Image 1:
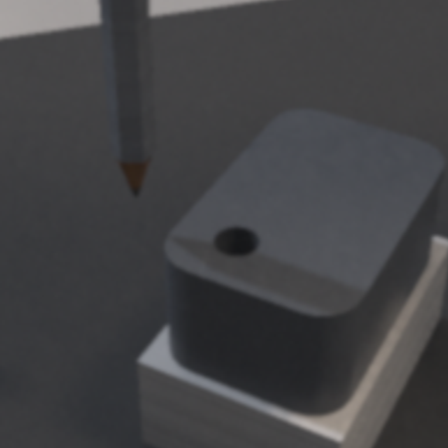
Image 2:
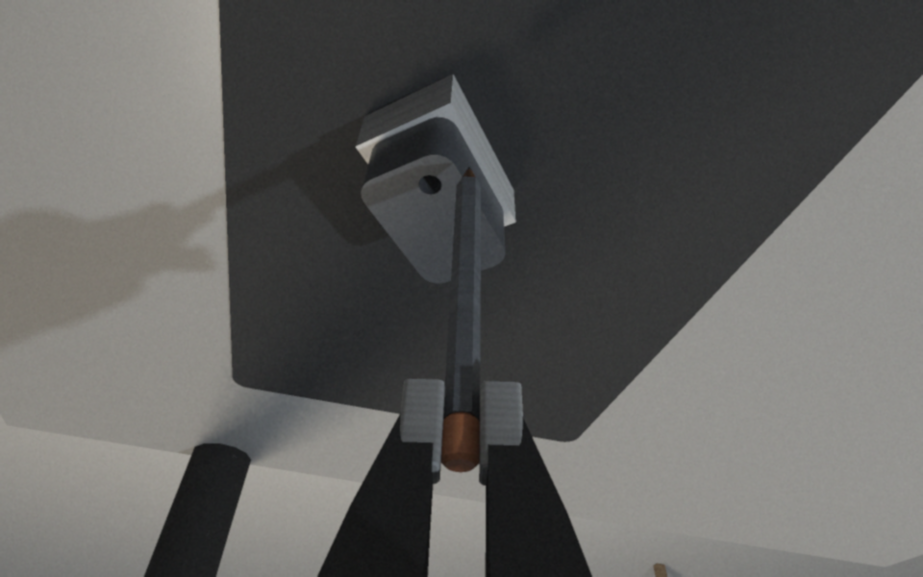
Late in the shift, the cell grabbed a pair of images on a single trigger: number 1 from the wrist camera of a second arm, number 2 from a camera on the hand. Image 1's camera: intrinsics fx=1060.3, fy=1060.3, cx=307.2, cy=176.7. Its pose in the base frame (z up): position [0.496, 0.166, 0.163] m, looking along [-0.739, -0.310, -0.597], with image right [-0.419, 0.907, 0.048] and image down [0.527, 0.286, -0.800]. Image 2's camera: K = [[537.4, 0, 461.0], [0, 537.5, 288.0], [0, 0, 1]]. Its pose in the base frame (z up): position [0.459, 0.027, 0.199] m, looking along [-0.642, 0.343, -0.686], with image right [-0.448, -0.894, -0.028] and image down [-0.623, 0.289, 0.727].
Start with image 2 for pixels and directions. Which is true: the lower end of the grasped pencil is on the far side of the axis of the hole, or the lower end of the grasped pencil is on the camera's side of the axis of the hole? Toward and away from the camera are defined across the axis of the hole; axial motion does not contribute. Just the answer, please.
camera's side
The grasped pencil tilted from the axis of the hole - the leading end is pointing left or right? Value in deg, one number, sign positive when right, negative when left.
0
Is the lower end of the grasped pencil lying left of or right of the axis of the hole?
right
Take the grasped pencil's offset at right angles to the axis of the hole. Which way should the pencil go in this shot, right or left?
It should go left.
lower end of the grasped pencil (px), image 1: [136, 195]
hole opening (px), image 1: [236, 241]
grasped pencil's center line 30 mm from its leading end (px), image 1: [127, 57]
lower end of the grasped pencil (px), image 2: [469, 168]
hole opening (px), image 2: [430, 185]
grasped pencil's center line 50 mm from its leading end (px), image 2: [466, 268]
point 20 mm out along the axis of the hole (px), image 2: [426, 218]
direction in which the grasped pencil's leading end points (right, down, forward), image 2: [0.03, -0.73, 0.69]
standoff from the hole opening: 7.3 mm
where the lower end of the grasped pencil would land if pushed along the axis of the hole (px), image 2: [469, 156]
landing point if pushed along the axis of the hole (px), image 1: [138, 225]
